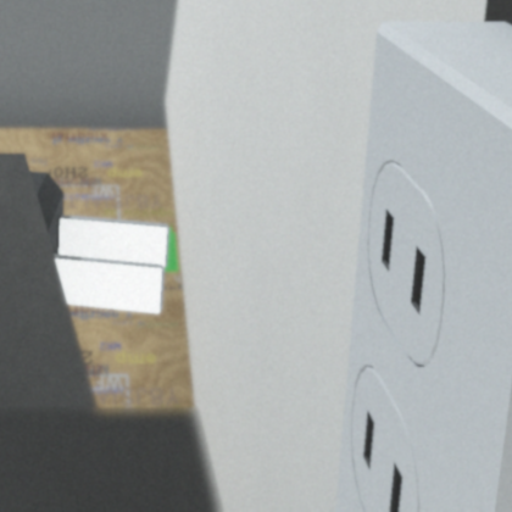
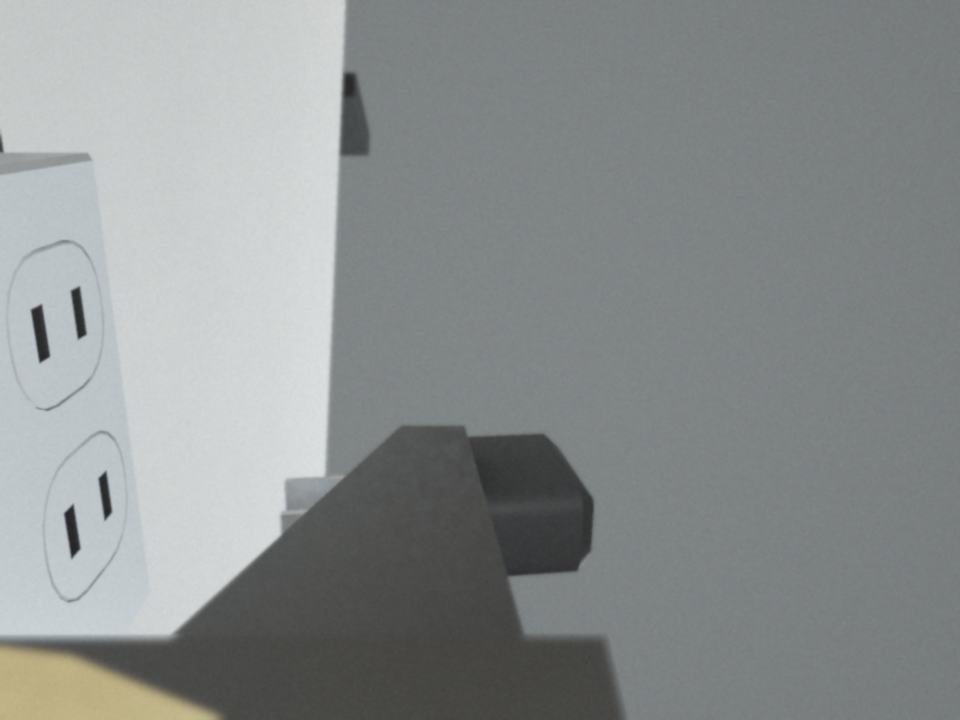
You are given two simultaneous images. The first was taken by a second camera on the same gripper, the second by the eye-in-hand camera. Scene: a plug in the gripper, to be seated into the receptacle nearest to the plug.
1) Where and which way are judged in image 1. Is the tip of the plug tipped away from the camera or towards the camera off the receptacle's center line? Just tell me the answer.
towards
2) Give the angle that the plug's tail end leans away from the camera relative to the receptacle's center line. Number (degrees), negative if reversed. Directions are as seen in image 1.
7.5
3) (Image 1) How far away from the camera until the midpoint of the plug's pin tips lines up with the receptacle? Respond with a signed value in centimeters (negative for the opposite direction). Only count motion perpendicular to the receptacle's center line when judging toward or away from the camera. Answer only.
0.1
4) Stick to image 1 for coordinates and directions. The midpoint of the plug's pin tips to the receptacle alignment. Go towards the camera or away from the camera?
away
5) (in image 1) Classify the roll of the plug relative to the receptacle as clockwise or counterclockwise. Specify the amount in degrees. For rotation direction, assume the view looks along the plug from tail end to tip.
clockwise, 1.1°
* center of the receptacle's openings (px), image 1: (402, 259)
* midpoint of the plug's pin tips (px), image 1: (165, 266)
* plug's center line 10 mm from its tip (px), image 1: (93, 259)
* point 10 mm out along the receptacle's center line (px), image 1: (329, 259)
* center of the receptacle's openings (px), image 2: (89, 512)
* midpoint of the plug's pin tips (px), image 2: (282, 513)
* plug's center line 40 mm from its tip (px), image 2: (518, 500)
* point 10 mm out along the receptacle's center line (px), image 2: (149, 512)
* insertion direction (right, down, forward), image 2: [-1.00, 0.00, -0.01]
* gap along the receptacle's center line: 3.3 cm
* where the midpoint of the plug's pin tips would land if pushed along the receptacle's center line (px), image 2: (85, 513)
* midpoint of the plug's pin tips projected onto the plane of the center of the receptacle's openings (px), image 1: (405, 267)
